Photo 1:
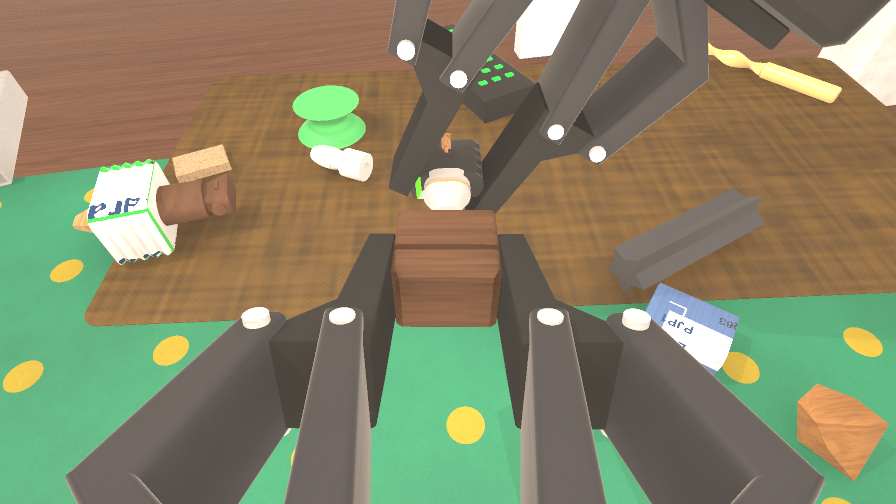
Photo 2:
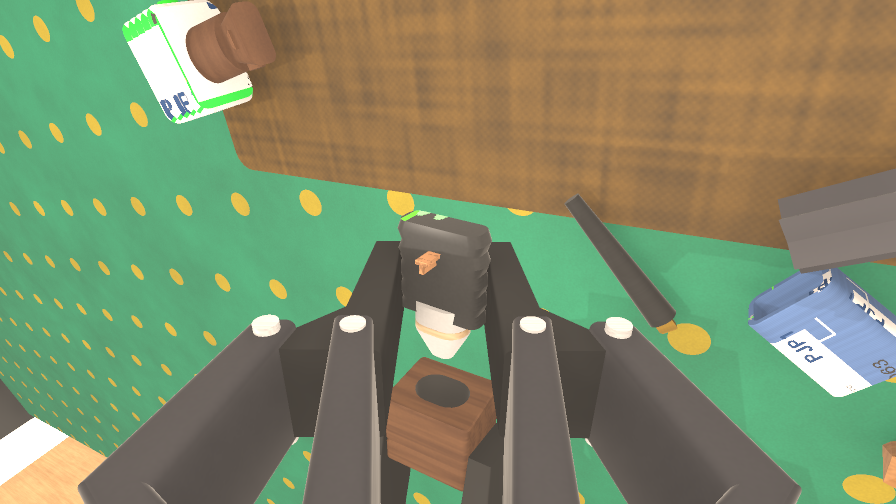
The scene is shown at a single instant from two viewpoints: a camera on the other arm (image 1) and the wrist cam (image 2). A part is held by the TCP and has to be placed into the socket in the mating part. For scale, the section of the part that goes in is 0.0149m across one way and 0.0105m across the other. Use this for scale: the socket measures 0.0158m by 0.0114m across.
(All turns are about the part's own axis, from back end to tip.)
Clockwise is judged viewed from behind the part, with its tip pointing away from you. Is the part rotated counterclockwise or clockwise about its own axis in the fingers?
Clockwise

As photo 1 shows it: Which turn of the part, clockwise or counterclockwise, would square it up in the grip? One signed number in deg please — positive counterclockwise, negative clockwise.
-31.6
